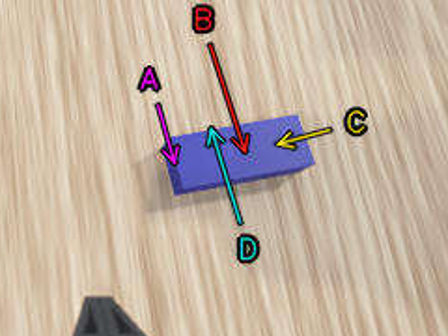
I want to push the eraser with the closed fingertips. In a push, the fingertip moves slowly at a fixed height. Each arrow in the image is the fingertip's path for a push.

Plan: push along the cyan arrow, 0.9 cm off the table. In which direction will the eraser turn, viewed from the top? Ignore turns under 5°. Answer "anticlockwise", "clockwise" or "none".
clockwise
